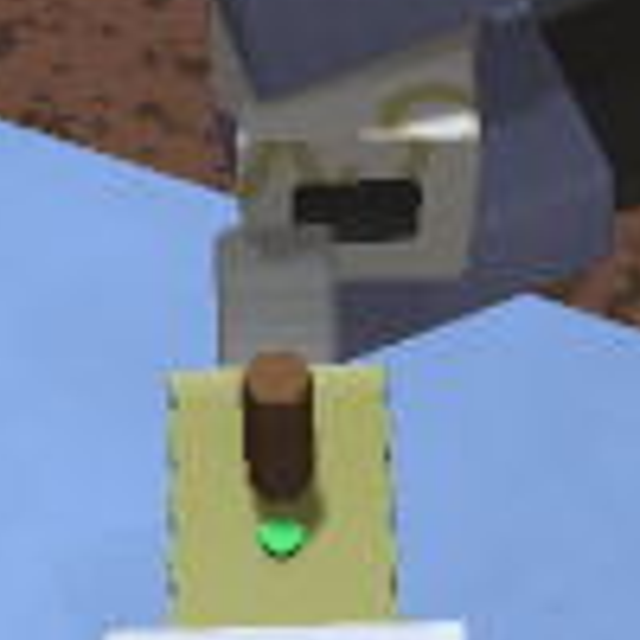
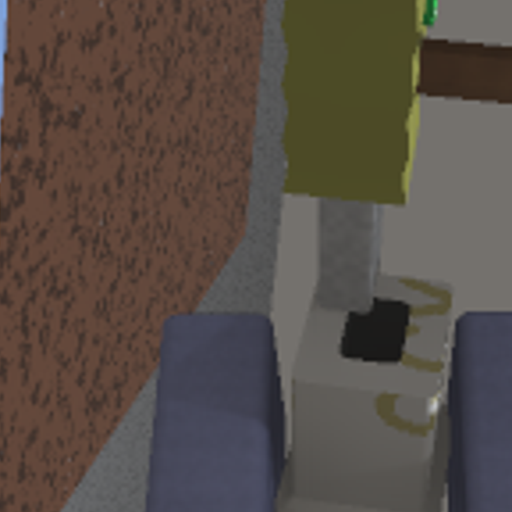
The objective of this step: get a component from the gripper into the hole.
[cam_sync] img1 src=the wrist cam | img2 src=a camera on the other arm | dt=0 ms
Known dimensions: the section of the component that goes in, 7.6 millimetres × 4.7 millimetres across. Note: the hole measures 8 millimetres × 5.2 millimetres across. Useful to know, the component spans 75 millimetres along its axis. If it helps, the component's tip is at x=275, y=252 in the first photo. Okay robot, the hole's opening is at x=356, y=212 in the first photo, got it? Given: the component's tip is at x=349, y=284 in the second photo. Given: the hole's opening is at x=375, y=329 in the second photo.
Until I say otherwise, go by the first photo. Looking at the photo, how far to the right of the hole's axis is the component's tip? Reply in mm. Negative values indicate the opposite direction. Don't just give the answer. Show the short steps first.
Leading end at x=275, y=252, hole at x=356, y=212
Gap along the axis ≈ 0.2 mm
Pushed straight in, it lands at x=275, y=249
Its miss has a component of 82.7 px to the left
Scale that way ≈ 15.79 px/mm
Offset = 82.7 / 15.79 = 5.2 mm
Final answer: -5.2
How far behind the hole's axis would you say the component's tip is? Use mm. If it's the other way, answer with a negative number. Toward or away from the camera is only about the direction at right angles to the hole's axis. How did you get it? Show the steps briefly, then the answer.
The first photo: leading end at x=275, y=252, hole at x=356, y=212
The second photo: leading end at x=349, y=284, hole at x=375, y=329
Let g be the gap along the axis, d the offset away from the first photo's camera, and s the offset to the right in the first photo
s ≈ -5.2 mm
In the first photo it looks 2.0 mm out along the axis: 0.72 g + 0.69 d + 0.02 s = 2.0
In the second photo it looks -2.5 mm across the axis (right is positive): -1.0 d - 0.04 s = -2.5
Solving: g = 0.3 mm, d = 2.7 mm
Final answer: +2.7
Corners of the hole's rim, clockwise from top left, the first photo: x=292, y=182, x=423, y=179, x=417, y=241, x=291, y=244
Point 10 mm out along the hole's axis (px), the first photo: x=364, y=339
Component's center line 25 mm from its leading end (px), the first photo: x=283, y=580
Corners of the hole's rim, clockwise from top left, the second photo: x=352, y=294, x=412, y=302, x=400, y=365, x=337, y=357
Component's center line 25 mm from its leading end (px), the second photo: x=360, y=8
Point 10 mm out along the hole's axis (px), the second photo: x=381, y=230
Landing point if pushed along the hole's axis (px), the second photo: x=349, y=286
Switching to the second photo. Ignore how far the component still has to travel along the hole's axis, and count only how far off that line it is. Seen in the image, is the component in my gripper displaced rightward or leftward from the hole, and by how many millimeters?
Leftward, 2.4 mm
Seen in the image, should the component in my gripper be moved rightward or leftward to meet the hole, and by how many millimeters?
Rightward, 2.4 mm
